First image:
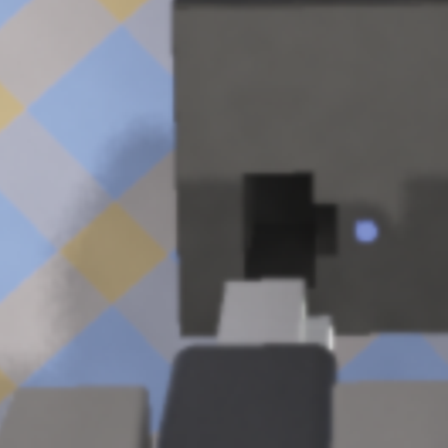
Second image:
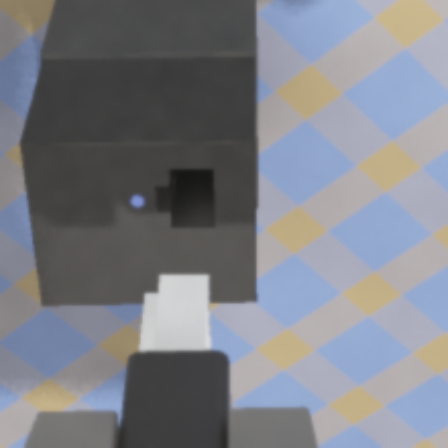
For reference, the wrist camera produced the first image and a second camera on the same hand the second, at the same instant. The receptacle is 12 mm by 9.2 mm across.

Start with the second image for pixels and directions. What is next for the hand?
It's lined up and straight, so guide it straight in.
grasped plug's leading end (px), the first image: (266, 343)
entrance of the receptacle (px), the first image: (278, 231)
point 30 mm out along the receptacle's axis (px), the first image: (261, 391)
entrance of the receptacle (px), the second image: (192, 199)
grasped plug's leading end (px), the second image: (185, 304)
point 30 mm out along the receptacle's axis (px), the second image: (183, 349)
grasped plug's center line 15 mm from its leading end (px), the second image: (180, 392)
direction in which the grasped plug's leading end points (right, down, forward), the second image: [-0.02, -0.49, 0.87]
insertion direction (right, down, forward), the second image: [-0.02, -0.49, 0.87]
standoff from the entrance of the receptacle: 0.0220 m
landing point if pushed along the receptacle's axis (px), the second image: (192, 198)
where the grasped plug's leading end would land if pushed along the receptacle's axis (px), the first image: (278, 231)
